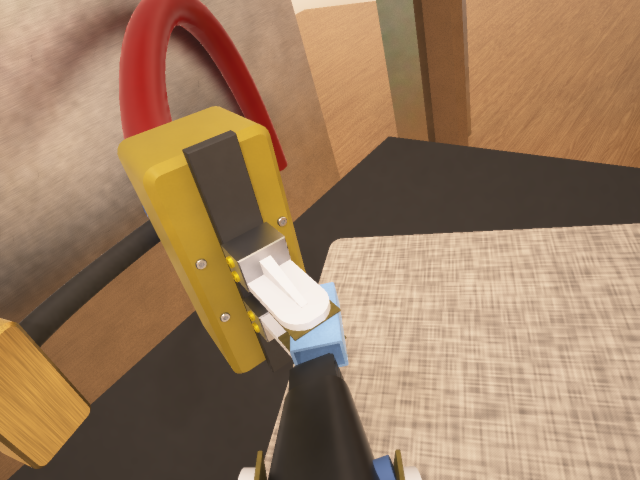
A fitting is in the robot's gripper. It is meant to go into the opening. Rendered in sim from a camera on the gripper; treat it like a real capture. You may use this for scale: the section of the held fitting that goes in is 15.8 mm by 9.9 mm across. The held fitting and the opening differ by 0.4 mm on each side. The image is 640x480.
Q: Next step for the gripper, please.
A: Tilt the fitting's back end 17 degrees farther from the camera, pivoting on its tip. Twist it 7 degrees clockwise, as seen from its back end. Move the fitting 1.5 mm right and 0.8 mm farther from the camera. Then slide it straight in.
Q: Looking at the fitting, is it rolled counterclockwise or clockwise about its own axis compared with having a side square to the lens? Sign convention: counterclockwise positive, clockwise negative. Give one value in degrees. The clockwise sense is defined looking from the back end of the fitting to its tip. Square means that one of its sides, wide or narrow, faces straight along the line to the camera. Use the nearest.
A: 18
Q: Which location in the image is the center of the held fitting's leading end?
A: [316, 368]
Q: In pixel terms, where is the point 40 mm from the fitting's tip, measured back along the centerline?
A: [322, 454]
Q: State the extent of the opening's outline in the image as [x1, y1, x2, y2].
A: [293, 343, 345, 372]
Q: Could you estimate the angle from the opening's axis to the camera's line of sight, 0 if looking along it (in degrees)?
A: 48 degrees
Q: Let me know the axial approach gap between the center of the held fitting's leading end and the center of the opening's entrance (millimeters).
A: 5.2 mm
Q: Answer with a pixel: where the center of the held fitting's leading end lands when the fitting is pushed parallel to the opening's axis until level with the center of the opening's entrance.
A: [315, 357]
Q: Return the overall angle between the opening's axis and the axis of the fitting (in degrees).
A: 17 degrees
